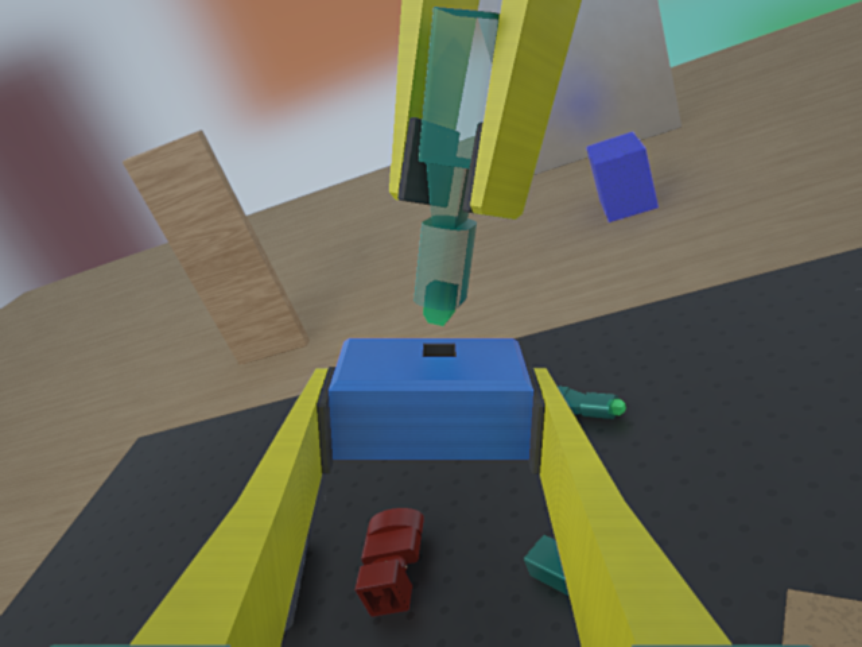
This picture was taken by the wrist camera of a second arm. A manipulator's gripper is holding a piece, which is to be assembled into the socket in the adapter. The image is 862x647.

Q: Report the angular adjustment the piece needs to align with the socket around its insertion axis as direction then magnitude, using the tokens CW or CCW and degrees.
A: CCW 18
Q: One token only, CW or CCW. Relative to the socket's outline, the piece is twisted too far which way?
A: CW
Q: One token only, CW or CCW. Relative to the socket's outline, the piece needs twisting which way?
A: CCW
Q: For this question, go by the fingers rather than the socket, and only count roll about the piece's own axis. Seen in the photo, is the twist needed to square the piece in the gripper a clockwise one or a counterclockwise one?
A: It's a clockwise twist.
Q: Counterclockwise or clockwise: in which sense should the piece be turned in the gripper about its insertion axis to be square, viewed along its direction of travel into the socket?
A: Clockwise
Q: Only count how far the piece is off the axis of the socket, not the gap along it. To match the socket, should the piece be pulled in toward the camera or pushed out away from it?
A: Pulled in
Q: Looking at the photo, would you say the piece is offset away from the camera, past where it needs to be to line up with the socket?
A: Yes
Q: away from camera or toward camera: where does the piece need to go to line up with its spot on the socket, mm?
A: toward camera, 7.1 mm
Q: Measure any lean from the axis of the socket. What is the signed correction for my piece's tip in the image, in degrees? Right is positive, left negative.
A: 6°
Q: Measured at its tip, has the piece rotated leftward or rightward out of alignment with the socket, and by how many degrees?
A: Leftward, 6°
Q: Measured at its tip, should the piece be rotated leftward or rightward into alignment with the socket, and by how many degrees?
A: Rightward, 6°
